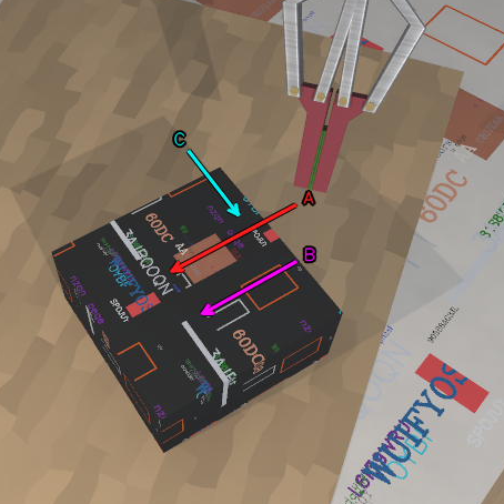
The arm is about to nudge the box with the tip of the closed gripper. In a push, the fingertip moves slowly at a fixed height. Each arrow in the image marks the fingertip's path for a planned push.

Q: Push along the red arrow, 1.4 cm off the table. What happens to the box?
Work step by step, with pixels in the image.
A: The push goes from [294, 205] to [172, 270].
In the image, it goes mostly left.
The center of mass is at [192, 304]. Projected to the push's height, it's at [192, 315].
The push's line passes above the center of mass.
Pushing left, above the center of mass, turns it counterclockwise.
Answer: It slides, and turns counterclockwise by about 30° (seen from above).
